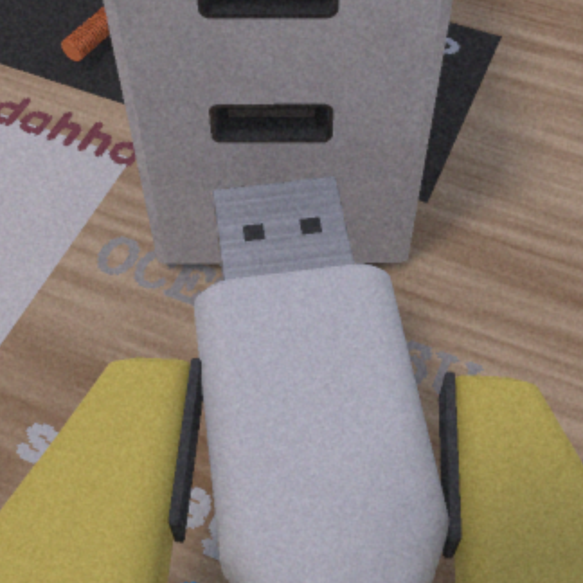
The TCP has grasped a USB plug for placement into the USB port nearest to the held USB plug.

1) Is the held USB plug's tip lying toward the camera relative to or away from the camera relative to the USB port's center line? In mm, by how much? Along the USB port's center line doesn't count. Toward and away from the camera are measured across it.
Toward, 5.6 mm
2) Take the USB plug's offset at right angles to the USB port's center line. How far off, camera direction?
5.6 mm too close to the camera.
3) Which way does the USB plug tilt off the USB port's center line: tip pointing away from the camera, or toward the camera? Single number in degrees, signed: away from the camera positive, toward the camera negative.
-1
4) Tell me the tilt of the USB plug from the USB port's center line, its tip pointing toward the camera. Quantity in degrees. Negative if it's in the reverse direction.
+1
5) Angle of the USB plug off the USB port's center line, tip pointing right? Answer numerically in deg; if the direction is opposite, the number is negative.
-8
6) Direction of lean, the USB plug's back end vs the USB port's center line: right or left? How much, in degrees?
Right, 8 deg
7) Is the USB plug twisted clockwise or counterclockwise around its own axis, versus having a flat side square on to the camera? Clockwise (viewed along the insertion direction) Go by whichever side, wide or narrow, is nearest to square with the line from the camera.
Clockwise
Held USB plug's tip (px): [274, 195]
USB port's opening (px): [271, 123]
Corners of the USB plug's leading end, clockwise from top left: [211, 188], [336, 174], [334, 203], [214, 216]
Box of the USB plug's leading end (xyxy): [211, 174, 336, 216]
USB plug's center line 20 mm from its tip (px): [305, 377]
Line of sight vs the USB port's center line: 46 deg
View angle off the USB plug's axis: 52 deg
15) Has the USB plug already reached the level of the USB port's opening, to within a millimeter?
No
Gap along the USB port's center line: 14.9 mm
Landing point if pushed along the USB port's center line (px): [274, 87]
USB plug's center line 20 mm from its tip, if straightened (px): [273, 378]
